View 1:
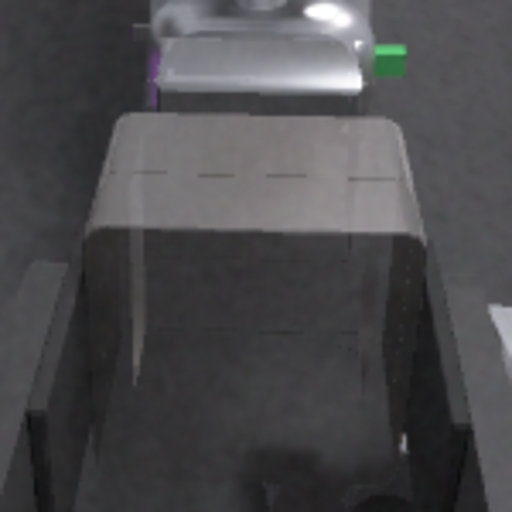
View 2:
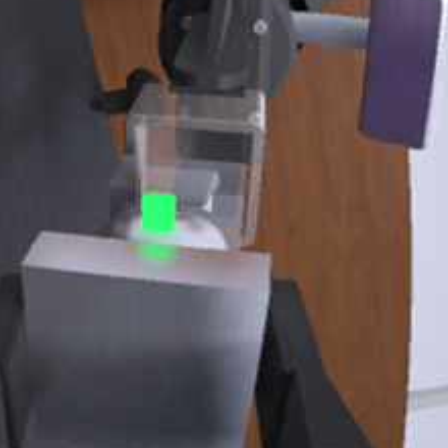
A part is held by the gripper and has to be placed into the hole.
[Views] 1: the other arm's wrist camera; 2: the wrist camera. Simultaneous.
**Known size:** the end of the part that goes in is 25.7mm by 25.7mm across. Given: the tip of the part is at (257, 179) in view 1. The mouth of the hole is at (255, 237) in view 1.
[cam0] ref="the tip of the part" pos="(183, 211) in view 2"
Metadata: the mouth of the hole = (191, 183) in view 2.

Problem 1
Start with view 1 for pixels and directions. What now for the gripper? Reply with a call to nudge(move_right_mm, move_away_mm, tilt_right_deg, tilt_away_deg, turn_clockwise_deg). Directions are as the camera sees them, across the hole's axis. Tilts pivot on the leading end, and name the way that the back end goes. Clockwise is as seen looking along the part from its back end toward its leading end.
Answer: nudge(0.0, -0.1, 0, 0, 0)
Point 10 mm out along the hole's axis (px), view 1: (256, 195)
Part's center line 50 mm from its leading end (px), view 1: (260, 34)
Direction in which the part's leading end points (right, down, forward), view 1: [-0.11, 0.40, -0.91]
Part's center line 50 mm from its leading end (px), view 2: (143, 361)
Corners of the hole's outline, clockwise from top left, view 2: (137, 127), (250, 135), (242, 236), (136, 226)
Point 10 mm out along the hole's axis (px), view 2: (186, 202)
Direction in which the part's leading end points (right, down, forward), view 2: [0.28, -0.40, 0.87]
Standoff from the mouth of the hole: 14 mm
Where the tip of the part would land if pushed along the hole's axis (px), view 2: (190, 183)
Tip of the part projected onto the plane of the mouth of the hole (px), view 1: (255, 238)
